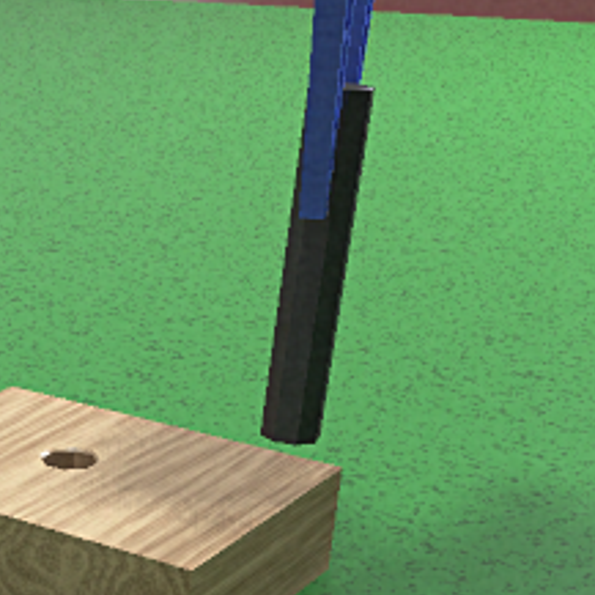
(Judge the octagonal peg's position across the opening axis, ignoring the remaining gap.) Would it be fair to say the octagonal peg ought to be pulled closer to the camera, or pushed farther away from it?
pushed
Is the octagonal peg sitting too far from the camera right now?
No
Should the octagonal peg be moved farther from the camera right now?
Yes
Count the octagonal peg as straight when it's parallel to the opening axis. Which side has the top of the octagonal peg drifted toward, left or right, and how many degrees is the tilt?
Right, 2.0°
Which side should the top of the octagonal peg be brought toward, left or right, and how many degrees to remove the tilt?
Left, 2.0°
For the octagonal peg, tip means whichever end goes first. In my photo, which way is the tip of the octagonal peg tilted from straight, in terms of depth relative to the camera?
Toward the camera
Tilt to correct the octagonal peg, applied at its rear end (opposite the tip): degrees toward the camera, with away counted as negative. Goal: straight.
3.5°
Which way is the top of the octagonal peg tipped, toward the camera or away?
away
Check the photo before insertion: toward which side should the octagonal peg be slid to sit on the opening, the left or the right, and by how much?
The left, 42 mm
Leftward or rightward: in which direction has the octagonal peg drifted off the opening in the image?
Rightward
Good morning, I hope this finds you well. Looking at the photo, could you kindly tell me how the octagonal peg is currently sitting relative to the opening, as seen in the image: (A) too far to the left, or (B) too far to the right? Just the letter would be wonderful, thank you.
B
